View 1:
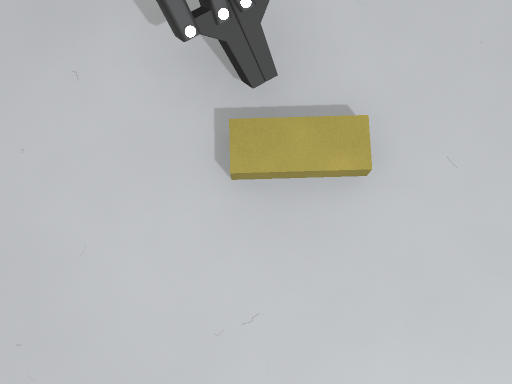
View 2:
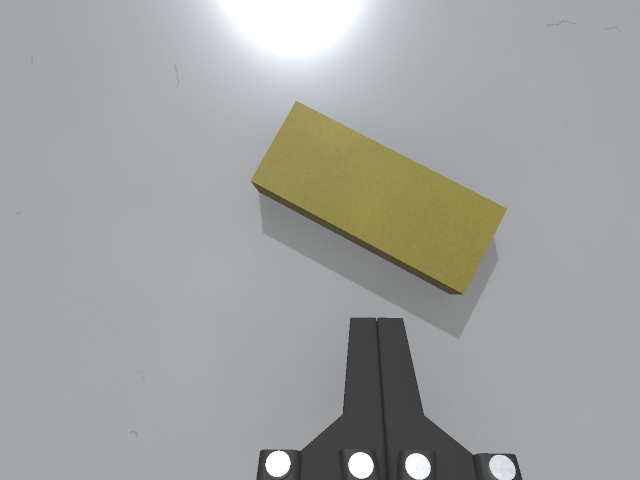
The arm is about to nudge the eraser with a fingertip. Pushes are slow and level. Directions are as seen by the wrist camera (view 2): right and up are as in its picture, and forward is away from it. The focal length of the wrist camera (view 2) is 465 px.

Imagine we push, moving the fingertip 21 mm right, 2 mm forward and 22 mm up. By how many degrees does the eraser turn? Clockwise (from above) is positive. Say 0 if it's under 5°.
-22
